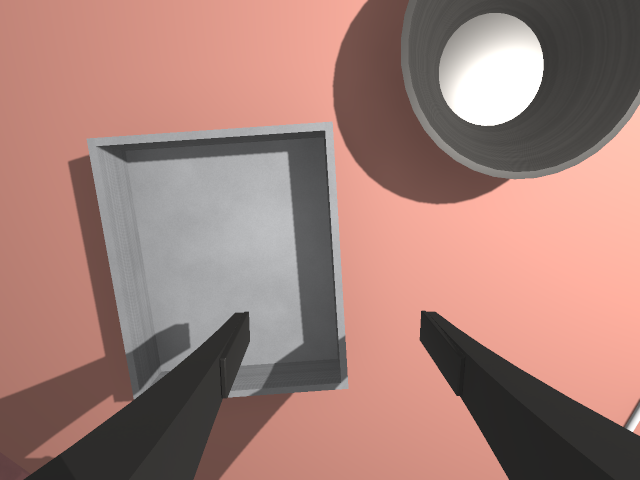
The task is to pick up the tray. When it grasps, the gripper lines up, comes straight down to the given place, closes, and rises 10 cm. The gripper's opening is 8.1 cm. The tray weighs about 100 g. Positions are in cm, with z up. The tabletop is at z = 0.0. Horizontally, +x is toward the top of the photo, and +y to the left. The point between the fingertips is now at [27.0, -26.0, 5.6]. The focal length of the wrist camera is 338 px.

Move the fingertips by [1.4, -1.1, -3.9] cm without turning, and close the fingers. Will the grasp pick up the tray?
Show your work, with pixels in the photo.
Open fingertips: [281, 275] and [419, 274]
Their height above the table: 1.7 cm
Way in: clear.
The fingers overlap it by 1.4 cm from their tips.
Width at the pads: 0.5 cm
Once gripped, the pads press on it head-on.
Weight: about 100 g
Center of mass: [235, 263], 6.0 cm horizontally from the middle of where it's gripped
The pads can hold that.
Answer: Yes
